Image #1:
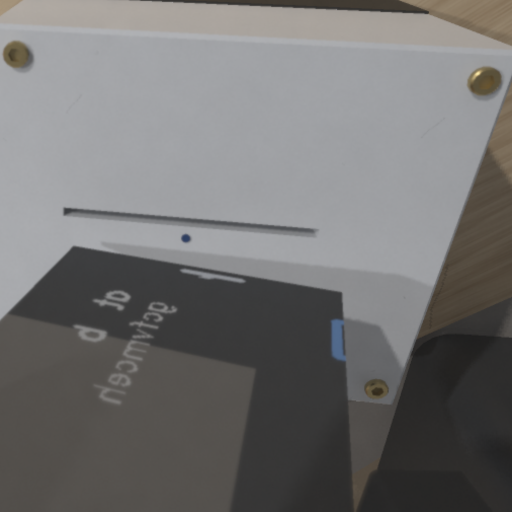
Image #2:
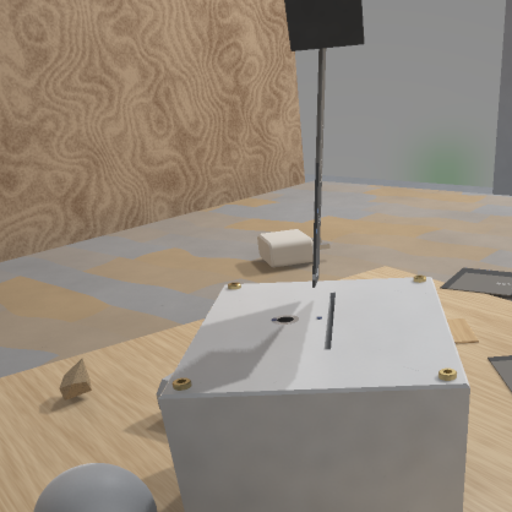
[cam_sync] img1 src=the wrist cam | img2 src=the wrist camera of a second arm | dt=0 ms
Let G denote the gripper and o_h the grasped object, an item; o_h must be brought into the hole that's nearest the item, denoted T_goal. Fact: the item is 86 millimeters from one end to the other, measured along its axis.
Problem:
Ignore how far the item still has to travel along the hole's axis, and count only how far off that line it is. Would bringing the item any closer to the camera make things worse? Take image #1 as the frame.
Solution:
No

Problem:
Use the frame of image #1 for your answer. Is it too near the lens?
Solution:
No

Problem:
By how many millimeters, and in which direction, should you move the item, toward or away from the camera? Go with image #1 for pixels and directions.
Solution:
4.3 mm toward the camera

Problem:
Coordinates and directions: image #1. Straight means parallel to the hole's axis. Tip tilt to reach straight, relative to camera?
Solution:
8° toward the camera.

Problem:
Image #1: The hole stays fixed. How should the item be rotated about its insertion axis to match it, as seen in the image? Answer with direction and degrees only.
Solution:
clockwise 2 degrees

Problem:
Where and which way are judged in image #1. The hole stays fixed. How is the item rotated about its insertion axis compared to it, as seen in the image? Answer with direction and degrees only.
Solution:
counterclockwise 2 degrees

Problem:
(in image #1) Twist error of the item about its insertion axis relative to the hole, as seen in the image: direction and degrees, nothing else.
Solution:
counterclockwise 2°

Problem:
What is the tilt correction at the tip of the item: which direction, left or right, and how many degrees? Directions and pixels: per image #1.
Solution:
Left, 13°

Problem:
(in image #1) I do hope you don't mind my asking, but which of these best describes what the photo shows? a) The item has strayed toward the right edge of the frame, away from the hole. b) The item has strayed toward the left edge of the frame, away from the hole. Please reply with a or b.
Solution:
a

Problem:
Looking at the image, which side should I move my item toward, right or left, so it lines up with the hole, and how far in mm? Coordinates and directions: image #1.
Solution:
Left, 1.0 mm

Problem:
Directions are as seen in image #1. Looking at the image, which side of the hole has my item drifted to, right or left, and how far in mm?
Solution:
Right, 1.0 mm
